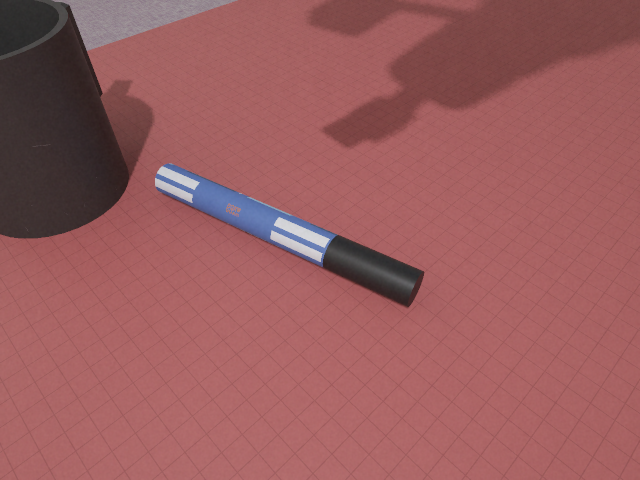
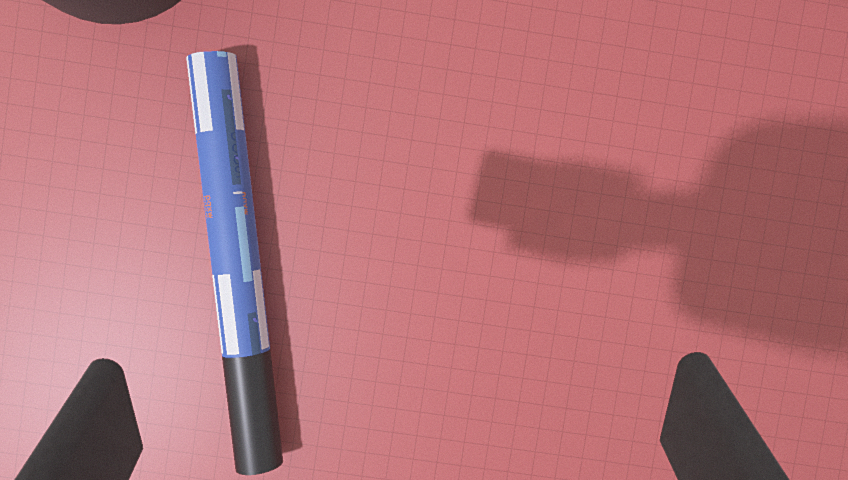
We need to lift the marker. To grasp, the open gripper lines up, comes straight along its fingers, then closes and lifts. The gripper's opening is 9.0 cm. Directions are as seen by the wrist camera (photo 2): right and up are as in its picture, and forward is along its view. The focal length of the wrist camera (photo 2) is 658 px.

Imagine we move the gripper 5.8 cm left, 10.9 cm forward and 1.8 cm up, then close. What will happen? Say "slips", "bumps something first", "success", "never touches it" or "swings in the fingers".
success

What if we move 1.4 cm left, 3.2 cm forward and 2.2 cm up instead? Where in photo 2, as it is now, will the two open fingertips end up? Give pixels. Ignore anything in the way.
[134, 267] and [548, 265]
